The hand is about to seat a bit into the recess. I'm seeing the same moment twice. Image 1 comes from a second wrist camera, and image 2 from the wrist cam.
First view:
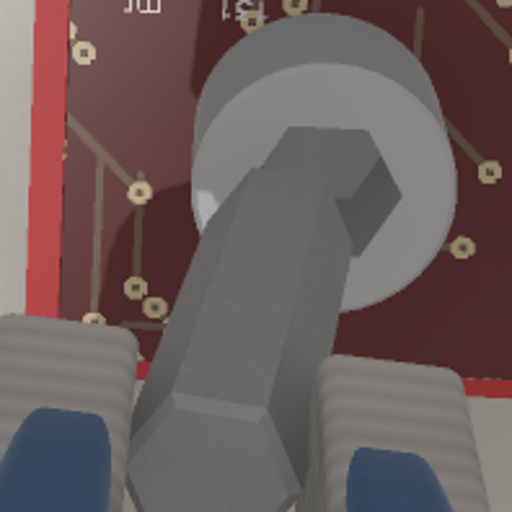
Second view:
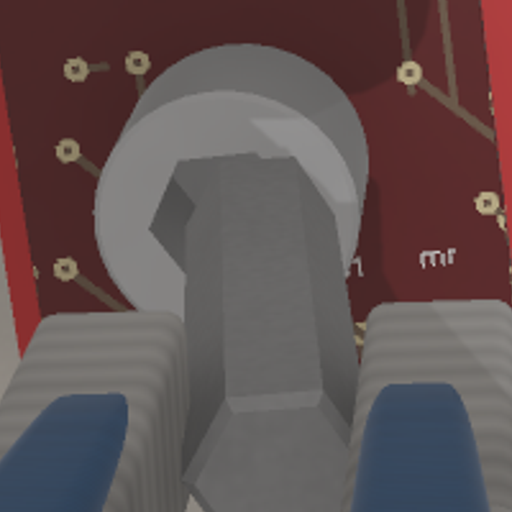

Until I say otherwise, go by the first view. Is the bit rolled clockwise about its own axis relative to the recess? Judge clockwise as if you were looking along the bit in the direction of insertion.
yes
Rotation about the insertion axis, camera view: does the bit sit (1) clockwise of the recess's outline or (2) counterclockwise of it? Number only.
1
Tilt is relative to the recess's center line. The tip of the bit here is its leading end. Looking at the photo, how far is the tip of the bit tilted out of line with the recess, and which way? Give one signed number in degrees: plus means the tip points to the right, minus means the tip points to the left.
6°
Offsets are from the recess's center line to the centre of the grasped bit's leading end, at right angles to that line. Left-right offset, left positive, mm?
3 mm
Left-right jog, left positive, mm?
-3 mm
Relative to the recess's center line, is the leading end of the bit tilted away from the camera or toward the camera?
away
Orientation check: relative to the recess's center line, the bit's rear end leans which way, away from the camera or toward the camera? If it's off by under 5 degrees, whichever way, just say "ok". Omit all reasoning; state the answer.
ok
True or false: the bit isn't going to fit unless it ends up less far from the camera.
True
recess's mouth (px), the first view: (324, 192)
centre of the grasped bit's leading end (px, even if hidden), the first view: (281, 230)
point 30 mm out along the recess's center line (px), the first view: (344, 390)
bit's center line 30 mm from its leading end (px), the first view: (223, 424)
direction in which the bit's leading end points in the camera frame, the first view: [0.12, -0.24, 0.96]
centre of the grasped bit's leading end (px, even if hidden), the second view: (260, 217)
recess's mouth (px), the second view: (226, 220)
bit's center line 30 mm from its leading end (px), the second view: (274, 417)
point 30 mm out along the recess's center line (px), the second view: (163, 411)
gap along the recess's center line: 4 mm
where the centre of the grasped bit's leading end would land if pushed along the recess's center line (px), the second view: (266, 197)
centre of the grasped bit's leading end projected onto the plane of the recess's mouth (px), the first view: (279, 208)
